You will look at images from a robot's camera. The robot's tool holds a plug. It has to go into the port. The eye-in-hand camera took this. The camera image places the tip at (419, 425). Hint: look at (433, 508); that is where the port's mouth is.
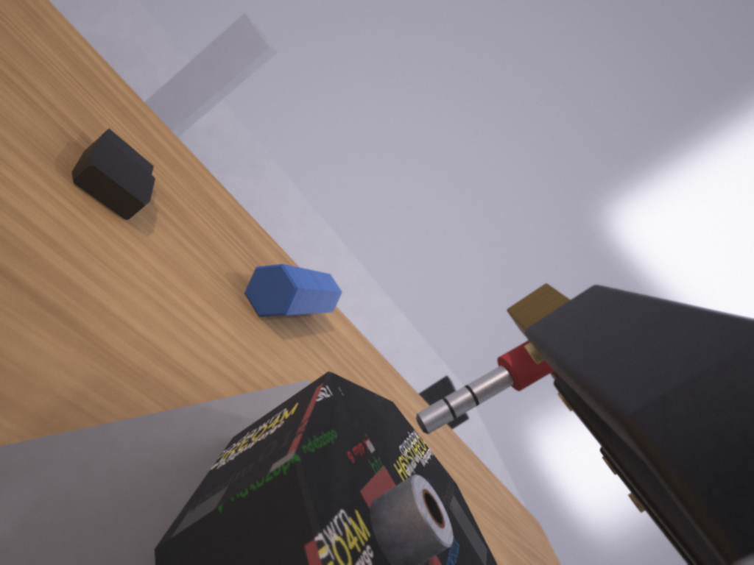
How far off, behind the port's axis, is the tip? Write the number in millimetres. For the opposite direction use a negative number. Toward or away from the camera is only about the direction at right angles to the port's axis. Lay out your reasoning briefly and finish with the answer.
Tip at (419, 425), port at (433, 508)
Gap along the axis ≈ 0.9 mm
Pushed straight in, it lands at (417, 427)
Its miss has a component of 24.8 px away from the viewer
Scale that way ≈ 1.15 px/mm
Offset = 24.8 / 1.15 = 21.6 mm
Answer: 21.6
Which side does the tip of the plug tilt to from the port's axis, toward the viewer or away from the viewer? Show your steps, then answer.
If it were straight, the plug would be seen about 75° from end-on
It's seen about 95° from end-on
Its tail end leans 95 - 75 = 20° away from the viewer, so its tip points toward the viewer
Answer: toward
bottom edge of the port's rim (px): (442, 523)
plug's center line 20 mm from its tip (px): (480, 390)
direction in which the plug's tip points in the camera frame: [-0.88, 0.45, -0.16]
